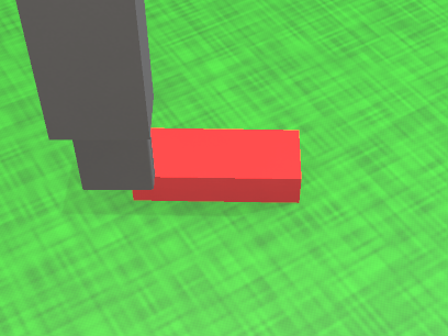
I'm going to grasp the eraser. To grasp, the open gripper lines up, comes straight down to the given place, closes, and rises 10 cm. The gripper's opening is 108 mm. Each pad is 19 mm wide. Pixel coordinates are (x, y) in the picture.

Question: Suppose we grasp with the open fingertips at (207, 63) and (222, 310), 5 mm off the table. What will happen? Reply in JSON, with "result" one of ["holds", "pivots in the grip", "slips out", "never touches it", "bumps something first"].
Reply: {"result": "holds"}
